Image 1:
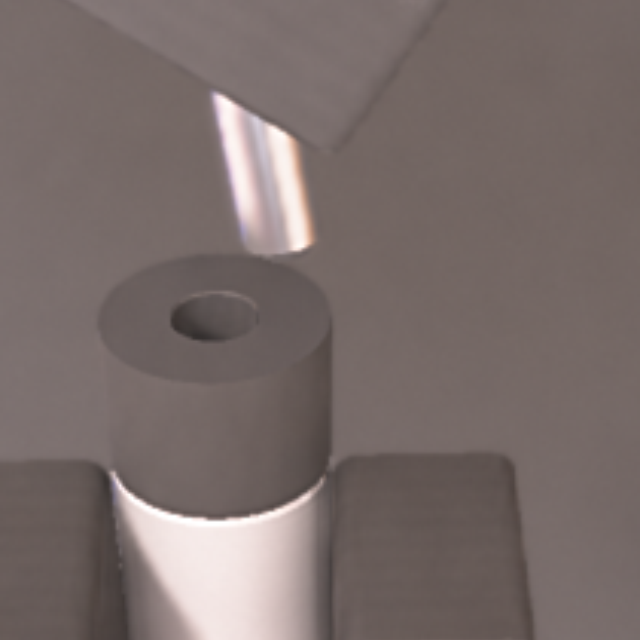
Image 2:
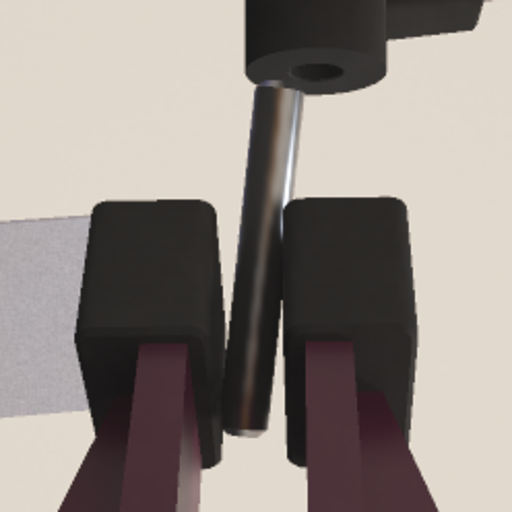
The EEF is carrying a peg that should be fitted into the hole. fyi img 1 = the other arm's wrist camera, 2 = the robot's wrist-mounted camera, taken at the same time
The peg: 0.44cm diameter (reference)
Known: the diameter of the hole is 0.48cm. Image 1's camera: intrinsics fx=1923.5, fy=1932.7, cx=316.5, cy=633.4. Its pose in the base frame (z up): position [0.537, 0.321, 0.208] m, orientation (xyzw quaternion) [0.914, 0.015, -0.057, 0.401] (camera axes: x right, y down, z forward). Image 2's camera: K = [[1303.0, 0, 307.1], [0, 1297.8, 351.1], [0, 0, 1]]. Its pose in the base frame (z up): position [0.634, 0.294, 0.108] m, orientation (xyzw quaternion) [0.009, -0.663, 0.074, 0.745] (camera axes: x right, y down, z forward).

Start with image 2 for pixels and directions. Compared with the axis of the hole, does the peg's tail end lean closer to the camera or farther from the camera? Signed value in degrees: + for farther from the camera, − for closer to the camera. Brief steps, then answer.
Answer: If it were straight, the peg would be seen about 71° from end-on
It's seen about 81° from end-on
Its tail end leans 81 - 71 = 10° farther from the camera, so its tip points closer to the camera
Answer: 10
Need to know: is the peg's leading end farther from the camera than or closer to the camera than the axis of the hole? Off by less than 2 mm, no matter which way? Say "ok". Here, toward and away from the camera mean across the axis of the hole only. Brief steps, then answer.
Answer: Image 2: tip at [280, 83], hole at [316, 72]
Image 1: tip at [285, 249], hole at [214, 315]
Let g be the gap along the axis, d the offset away from image 2's camera, and s the offset to the right in image 2
s ≈ -3.2 mm
In image 2 it looks 0.8 mm out along the axis: 0.94 g + 0.33 d = 0.8
In image 1 it looks 4.1 mm across the axis (right is positive): -1.0 d - 0.08 s = 4.1
Solving: g = 2.2 mm, d = -3.8 mm
Answer: Closer
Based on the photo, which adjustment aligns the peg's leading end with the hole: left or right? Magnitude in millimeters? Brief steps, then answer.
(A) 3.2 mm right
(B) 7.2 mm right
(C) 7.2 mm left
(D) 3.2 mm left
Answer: Tip at [280, 83], hole at [316, 72]
Gap along the axis ≈ 2.2 mm
Pushed straight in, it lands at [280, 58]
Its miss has a component of 35.5 px left
Scale that way ≈ 11.23 px/mm
Offset = 35.5 / 11.23 = 3.2 mm
Answer: A
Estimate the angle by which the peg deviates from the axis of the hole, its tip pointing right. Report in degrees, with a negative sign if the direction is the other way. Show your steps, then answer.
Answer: Tip at [280, 83]
30 mm back along its center line: [243, 421]
If it were straight, that would be at [284, 424]
The difference has a component of 42.3 px left
At about 11.56 px/mm, that's 42.3 / 11.56 = 3.7 mm
Its tail end leans asin(3.7 / 30) = 7° that way, so its tip points right
Answer: 7
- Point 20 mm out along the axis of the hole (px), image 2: [319, 289]
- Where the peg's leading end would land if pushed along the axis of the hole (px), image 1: [286, 284]
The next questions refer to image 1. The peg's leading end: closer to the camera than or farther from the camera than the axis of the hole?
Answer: Farther
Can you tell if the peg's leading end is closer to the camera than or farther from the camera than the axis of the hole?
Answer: Farther
